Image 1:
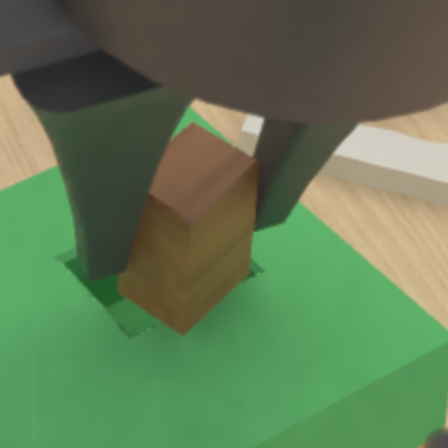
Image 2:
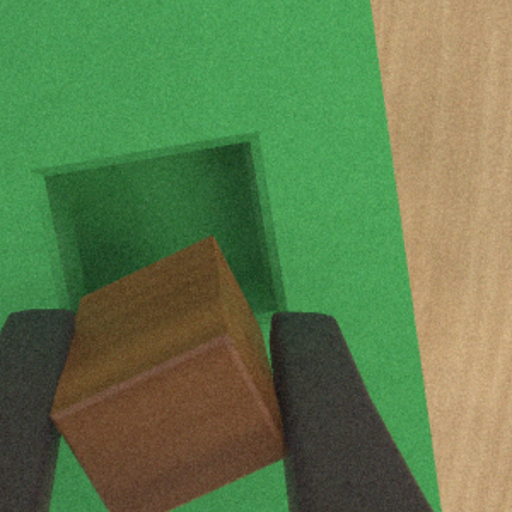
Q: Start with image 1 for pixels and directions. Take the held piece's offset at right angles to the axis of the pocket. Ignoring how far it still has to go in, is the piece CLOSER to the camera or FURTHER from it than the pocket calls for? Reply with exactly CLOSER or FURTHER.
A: CLOSER

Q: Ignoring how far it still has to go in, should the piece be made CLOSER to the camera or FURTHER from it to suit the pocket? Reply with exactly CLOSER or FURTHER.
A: FURTHER

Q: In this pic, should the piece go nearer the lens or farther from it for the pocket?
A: Farther

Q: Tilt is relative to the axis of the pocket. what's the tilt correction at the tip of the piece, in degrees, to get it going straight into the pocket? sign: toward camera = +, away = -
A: +7°

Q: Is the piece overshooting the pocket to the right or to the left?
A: right

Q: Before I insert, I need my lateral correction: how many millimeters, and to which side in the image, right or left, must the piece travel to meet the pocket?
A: 3.8 mm, left

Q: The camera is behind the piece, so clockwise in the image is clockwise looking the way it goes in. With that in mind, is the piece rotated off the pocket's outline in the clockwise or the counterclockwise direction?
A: It's rotated off in the counterclockwise direction.

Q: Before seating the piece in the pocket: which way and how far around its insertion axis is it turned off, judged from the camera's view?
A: counterclockwise 16°

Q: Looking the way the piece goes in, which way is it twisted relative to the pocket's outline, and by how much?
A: Counterclockwise, 16°

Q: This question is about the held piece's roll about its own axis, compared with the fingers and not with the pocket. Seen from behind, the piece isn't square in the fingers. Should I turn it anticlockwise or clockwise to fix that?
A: clockwise

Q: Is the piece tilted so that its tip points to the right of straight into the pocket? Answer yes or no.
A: no

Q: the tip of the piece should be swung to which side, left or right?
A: right
